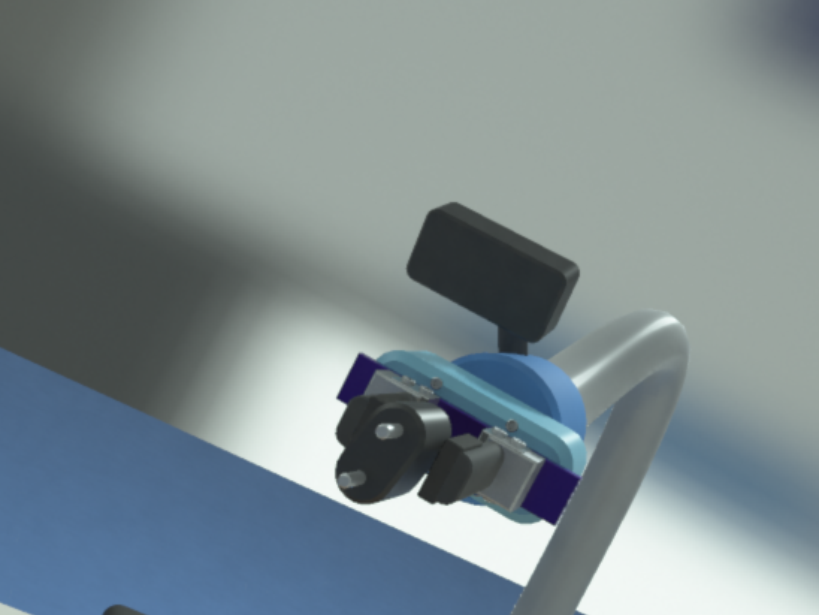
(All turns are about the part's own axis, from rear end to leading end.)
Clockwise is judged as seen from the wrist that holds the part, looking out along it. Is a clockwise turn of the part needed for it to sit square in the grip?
yes
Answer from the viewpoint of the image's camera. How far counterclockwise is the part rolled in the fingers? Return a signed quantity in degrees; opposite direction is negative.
-10
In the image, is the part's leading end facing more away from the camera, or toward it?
toward
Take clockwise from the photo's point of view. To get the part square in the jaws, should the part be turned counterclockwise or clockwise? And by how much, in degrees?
10° counterclockwise
